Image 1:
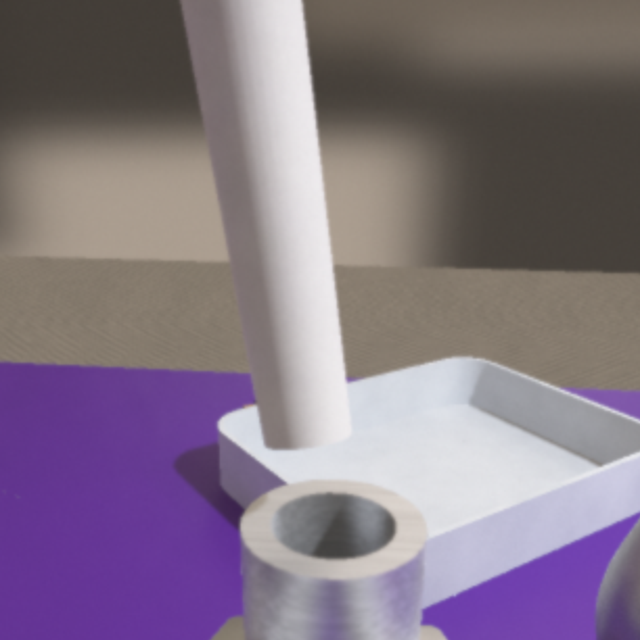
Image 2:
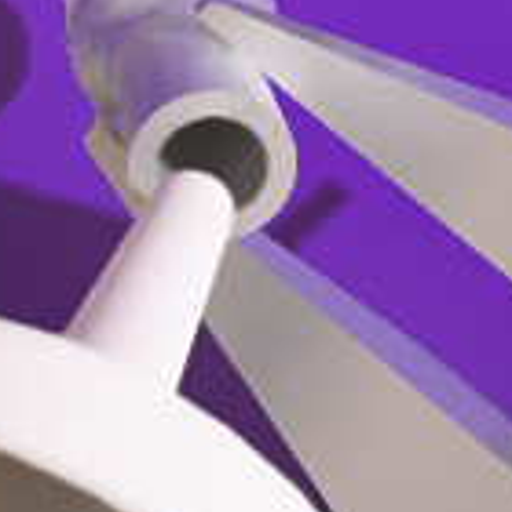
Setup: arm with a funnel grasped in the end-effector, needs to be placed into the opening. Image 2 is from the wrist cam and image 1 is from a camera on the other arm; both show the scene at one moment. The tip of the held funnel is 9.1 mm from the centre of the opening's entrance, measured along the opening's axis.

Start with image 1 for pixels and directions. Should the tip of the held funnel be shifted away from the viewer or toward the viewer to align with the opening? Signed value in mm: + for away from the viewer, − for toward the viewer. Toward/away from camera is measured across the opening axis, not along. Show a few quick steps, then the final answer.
Image 1: tip at (307, 439), opening at (333, 523)
Image 2: tip at (191, 208), opening at (211, 168)
Let g be the gap along the axis, d the offset away from image 1's camera, and s the offset to the right in image 1
s ≈ -2.8 mm
In image 1 it looks 8.7 mm out along the axis: 0.85 g + 0.53 d + 0.01 s = 8.7
In image 2 it looks 3.8 mm out along the axis: 0.42 g - 0.74 d - 0.53 s = 3.8
Solving: g = 9.0 mm, d = 2.0 mm
Answer: -2.0
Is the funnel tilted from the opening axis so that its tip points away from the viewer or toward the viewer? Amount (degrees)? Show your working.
If it were straight, the funnel would be seen about 64° from end-on
It's seen about 78° from end-on
Its tail end leans 78 - 64 = 14° away from the viewer, so its tip points toward the viewer
Answer: toward, 14 degrees
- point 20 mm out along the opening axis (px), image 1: (336, 345)
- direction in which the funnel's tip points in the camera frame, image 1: [0.15, 0.98, 0.16]
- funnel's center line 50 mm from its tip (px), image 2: (79, 444)
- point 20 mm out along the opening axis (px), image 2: (234, 243)
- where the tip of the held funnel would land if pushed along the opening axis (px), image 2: (183, 176)
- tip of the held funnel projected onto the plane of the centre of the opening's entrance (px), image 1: (307, 513)
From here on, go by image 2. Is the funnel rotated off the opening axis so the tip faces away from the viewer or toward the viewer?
away
